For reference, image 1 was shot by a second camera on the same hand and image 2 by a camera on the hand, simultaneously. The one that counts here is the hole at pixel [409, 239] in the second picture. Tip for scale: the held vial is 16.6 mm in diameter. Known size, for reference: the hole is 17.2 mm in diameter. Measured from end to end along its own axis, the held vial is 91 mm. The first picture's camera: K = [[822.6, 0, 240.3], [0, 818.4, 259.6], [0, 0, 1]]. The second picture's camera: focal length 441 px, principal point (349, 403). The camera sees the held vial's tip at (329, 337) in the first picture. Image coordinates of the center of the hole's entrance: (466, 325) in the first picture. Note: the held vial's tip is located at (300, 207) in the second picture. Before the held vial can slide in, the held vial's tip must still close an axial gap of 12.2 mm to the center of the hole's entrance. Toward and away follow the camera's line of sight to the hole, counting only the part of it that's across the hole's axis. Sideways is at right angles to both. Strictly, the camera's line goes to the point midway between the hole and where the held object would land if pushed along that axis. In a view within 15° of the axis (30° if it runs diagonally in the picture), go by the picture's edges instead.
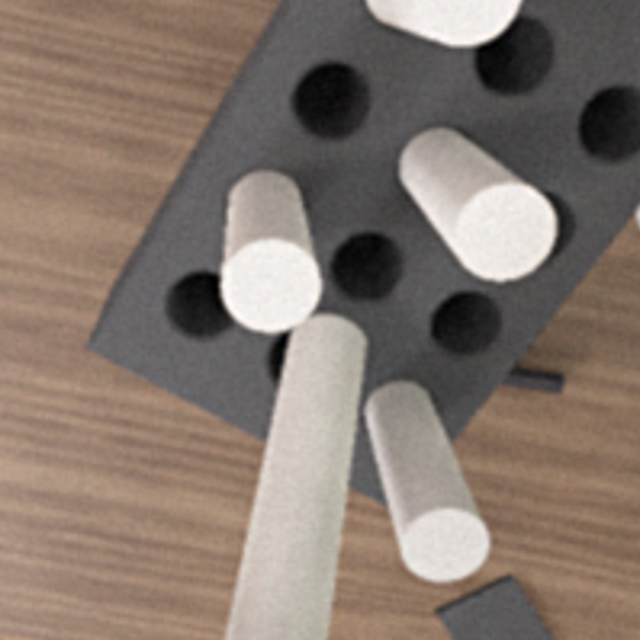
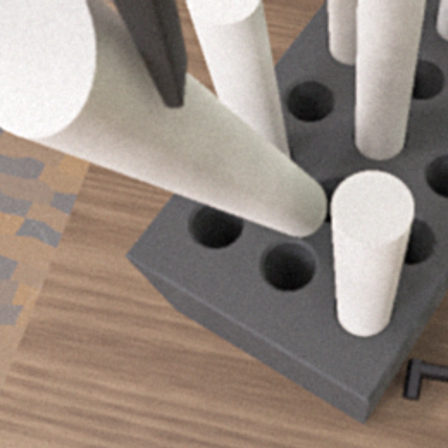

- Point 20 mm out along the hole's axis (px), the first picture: (490, 362)
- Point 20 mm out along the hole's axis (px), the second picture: (419, 199)
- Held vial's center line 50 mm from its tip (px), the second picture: (219, 160)
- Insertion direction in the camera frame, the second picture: [0.00, 0.20, 0.98]
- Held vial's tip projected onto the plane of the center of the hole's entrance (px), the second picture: (304, 231)
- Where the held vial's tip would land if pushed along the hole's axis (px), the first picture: (324, 315)
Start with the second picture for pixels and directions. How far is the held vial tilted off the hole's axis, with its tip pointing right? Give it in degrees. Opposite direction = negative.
11
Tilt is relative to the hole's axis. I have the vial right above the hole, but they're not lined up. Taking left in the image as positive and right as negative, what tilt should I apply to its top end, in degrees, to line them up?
-11°
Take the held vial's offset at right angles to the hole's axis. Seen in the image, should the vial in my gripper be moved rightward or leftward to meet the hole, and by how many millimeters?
Rightward, 34.2 mm
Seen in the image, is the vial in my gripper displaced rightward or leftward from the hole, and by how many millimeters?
Leftward, 34.2 mm
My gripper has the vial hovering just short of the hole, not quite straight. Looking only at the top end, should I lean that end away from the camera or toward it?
Away from the camera.
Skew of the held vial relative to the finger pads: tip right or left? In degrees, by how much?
Right, 12°
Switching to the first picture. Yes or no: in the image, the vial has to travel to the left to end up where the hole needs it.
No
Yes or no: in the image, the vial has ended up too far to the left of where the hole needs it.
Yes
